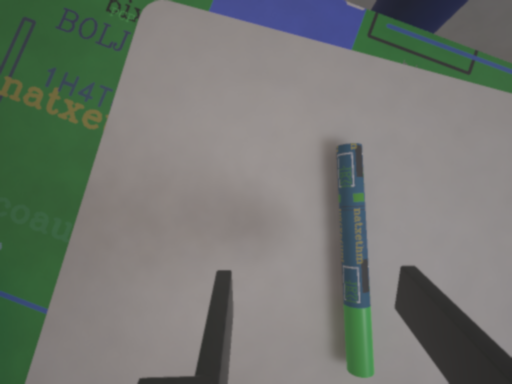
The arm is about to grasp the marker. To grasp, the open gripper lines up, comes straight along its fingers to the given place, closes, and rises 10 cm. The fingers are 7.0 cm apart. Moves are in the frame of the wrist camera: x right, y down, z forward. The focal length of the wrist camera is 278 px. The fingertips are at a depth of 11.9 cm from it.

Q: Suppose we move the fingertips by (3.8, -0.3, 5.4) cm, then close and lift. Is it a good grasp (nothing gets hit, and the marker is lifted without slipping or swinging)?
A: Yes

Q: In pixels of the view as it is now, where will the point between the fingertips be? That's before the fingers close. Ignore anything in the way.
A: (357, 254)

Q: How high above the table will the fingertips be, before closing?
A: 1.0 cm
